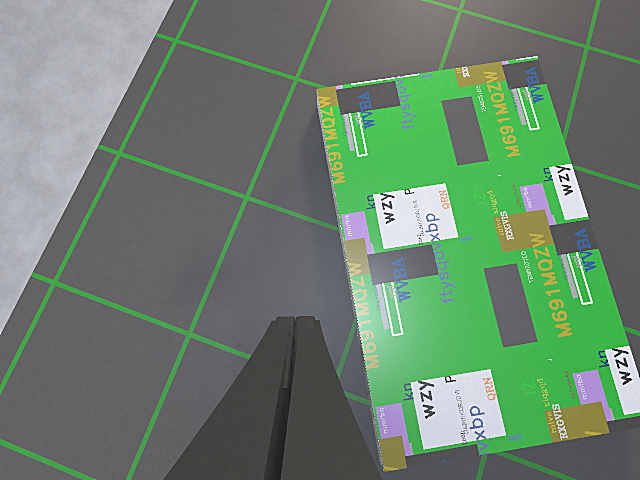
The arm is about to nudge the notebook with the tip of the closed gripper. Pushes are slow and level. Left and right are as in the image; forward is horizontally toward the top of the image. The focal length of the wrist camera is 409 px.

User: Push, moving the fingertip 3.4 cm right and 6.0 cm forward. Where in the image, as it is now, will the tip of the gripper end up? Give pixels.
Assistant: (385, 176)

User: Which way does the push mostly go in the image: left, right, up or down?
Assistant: up

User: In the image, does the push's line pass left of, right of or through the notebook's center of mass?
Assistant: Left of it

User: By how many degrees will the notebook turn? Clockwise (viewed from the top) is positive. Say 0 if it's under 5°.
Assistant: 17
